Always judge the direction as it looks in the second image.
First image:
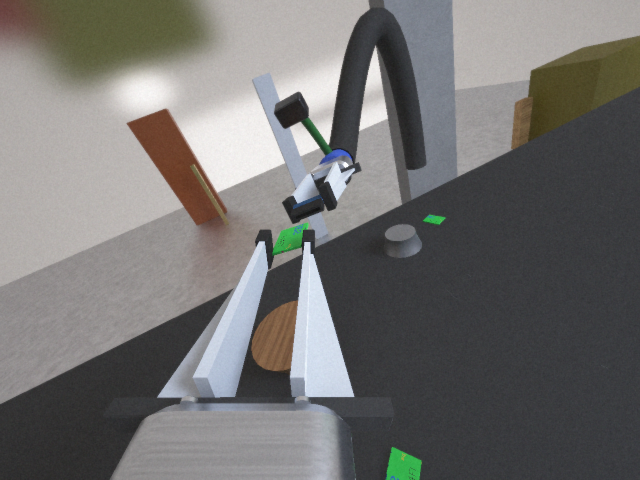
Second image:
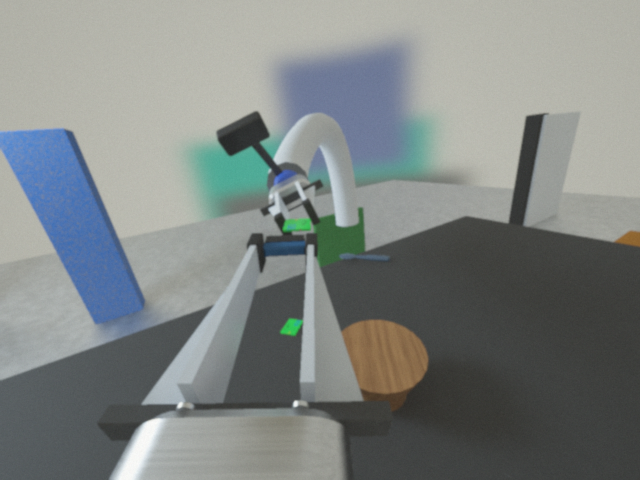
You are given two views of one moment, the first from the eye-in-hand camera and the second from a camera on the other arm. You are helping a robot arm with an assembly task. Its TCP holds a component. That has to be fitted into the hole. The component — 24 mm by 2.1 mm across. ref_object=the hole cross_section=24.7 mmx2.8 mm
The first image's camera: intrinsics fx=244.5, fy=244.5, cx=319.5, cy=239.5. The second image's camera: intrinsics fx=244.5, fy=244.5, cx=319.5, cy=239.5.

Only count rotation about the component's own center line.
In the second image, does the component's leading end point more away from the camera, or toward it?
toward
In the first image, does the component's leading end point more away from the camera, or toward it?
away
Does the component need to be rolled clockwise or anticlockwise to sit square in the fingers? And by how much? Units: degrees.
23.1 degrees anticlockwise
